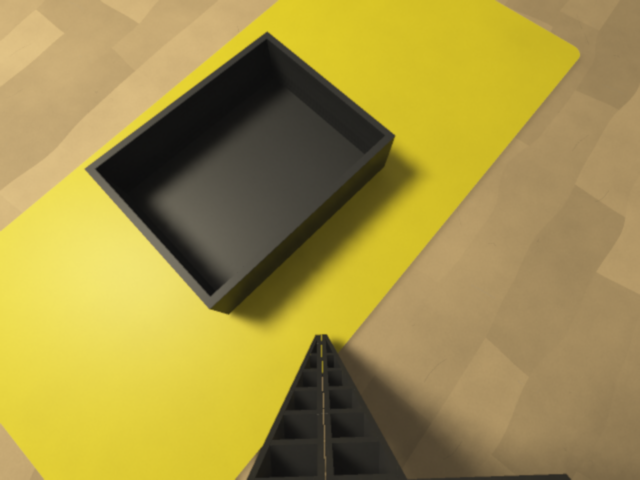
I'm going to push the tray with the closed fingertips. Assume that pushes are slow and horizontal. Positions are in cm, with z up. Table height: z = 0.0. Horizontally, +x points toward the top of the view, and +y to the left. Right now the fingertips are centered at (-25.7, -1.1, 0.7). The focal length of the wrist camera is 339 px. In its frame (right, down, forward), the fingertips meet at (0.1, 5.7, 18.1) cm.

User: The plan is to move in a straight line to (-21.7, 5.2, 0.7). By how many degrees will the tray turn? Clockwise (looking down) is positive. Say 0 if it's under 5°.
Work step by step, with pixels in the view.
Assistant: The push goes from (321, 346) to (209, 271).
In the view, it goes mostly left.
The center of mass is at (250, 172).
The push's line passes below the center of mass.
Pushing left, below the center of mass, turns it clockwise.
Answer: 16

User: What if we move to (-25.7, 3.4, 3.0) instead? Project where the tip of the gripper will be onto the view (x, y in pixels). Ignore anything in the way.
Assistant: (224, 347)
